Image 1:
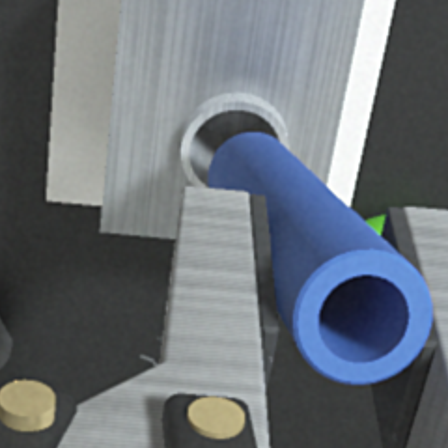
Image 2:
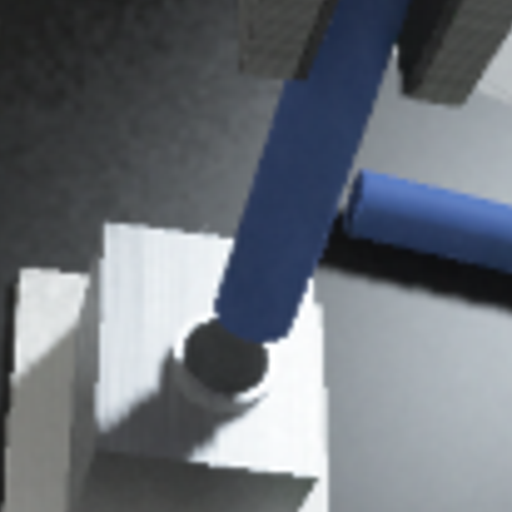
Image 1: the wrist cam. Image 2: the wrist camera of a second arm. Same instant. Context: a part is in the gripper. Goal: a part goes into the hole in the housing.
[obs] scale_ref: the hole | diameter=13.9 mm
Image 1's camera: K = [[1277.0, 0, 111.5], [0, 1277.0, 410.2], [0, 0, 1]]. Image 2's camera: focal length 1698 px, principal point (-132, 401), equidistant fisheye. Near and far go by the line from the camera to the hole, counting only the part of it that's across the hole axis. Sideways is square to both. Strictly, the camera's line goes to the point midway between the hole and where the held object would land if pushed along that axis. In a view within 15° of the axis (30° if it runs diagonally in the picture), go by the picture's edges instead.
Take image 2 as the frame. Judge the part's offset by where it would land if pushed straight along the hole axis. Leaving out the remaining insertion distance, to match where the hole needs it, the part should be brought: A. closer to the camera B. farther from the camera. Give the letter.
A

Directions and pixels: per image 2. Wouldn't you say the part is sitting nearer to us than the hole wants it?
No

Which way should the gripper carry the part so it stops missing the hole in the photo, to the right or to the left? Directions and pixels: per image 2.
It should carry it to the left.

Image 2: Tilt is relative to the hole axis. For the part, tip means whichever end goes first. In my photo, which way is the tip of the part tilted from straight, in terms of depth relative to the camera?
Toward the camera
